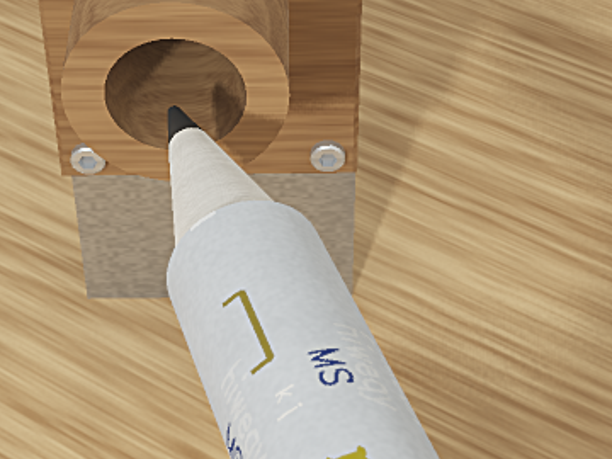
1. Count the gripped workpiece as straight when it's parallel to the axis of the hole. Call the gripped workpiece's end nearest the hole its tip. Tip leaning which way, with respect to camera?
Away from the camera.
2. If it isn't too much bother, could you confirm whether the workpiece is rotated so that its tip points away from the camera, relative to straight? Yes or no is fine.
Yes
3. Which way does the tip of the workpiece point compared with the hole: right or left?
Left
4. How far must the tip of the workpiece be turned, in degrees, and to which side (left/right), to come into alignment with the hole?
14.6 degrees, right
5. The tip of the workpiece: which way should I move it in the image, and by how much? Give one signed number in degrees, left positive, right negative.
-14.6°
